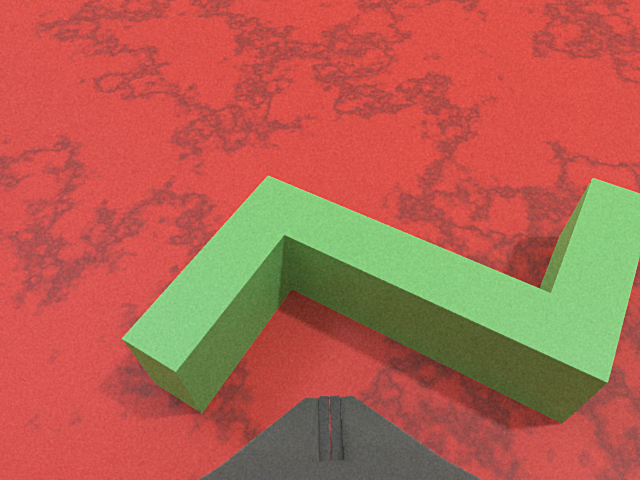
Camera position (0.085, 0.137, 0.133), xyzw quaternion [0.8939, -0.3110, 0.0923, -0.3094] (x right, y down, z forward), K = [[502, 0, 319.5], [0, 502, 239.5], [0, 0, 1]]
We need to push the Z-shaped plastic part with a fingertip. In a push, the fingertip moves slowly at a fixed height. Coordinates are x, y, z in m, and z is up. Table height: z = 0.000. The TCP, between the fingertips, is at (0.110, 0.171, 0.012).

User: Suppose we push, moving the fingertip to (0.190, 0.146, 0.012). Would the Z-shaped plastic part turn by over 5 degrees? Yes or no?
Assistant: Yes

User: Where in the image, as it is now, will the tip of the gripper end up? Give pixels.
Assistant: (615, 299)

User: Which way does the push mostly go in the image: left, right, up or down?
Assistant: right
